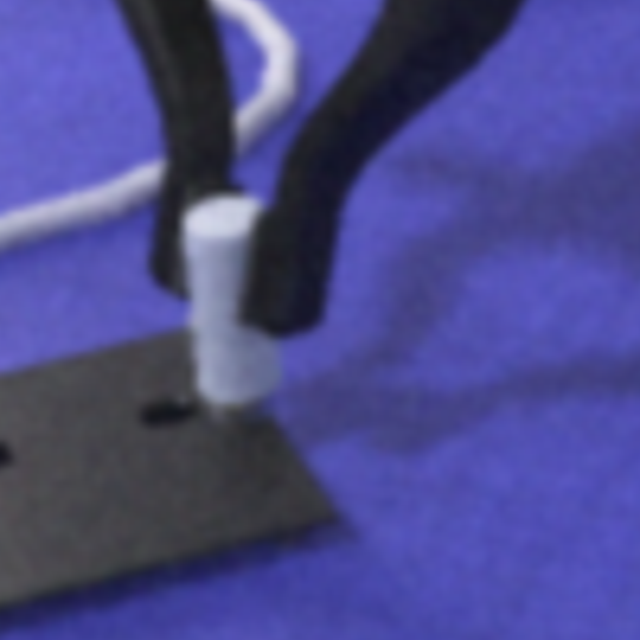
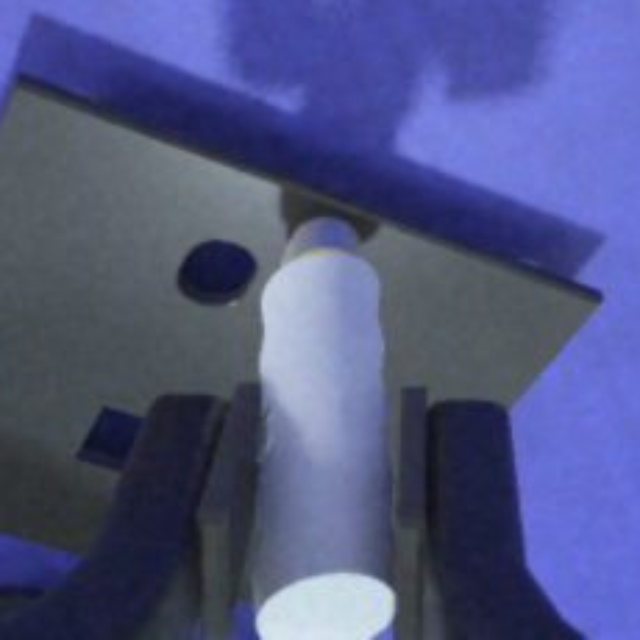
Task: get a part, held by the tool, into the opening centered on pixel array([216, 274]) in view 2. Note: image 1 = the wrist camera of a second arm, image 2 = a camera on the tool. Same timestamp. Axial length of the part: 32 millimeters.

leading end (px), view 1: (242, 411)
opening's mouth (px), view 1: (168, 412)
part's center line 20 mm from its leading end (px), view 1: (232, 291)
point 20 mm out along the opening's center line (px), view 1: (150, 285)
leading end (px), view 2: (319, 247)
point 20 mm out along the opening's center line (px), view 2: (171, 471)
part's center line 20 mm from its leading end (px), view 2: (323, 455)
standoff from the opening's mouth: 1 mm
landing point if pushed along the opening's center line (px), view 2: (321, 237)
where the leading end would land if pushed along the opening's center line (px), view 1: (243, 419)

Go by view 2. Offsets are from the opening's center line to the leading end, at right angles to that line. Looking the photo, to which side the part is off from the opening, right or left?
Right

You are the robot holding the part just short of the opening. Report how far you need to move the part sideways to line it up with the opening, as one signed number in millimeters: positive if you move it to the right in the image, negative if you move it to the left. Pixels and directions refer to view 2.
-9 mm

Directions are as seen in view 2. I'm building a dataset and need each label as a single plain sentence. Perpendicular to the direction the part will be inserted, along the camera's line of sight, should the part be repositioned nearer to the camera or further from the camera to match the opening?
It should be repositioned further from the camera.

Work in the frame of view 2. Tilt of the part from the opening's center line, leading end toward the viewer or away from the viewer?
toward

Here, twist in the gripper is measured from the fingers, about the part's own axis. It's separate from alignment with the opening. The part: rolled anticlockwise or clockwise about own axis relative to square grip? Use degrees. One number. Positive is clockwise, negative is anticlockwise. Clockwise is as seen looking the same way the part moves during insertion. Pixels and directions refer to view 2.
23

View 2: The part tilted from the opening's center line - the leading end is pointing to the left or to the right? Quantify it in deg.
7° left

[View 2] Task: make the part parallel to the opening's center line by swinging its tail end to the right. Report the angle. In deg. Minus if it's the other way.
-7

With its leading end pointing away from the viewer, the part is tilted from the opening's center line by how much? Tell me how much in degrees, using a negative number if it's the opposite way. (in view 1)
7
